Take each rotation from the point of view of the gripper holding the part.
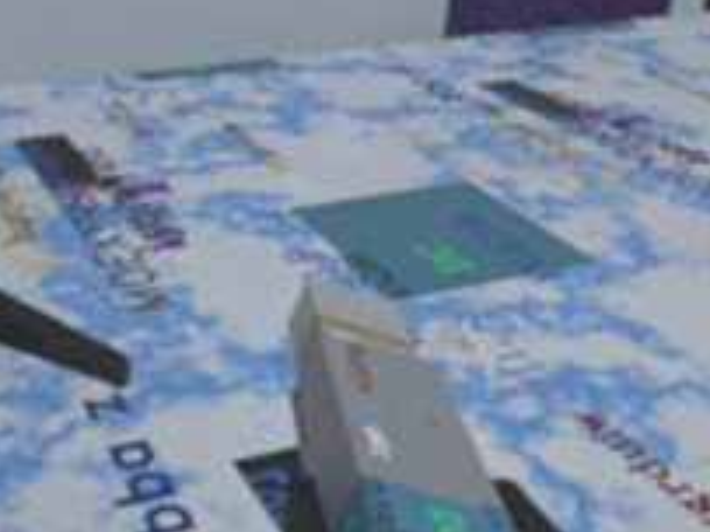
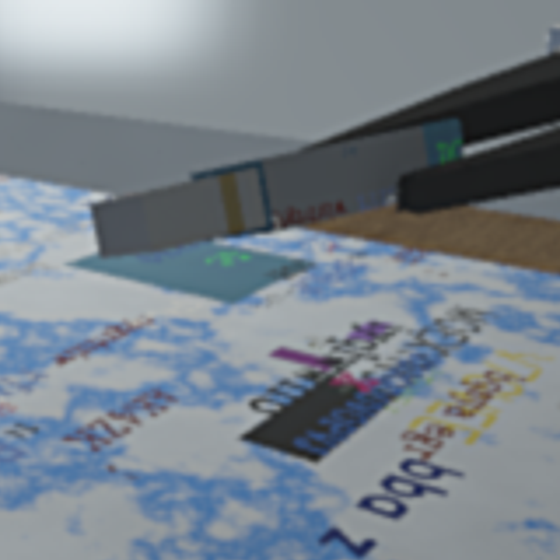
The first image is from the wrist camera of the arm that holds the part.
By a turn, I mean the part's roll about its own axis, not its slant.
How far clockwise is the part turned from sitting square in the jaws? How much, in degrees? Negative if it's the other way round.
18
